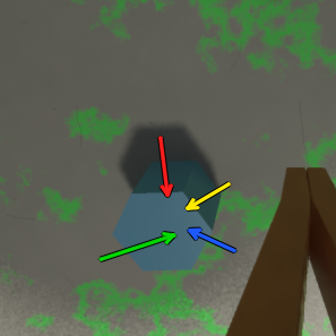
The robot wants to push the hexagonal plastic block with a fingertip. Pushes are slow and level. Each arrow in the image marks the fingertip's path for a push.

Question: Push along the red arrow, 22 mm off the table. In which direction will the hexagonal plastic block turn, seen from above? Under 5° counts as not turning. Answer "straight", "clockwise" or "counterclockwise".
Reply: straight
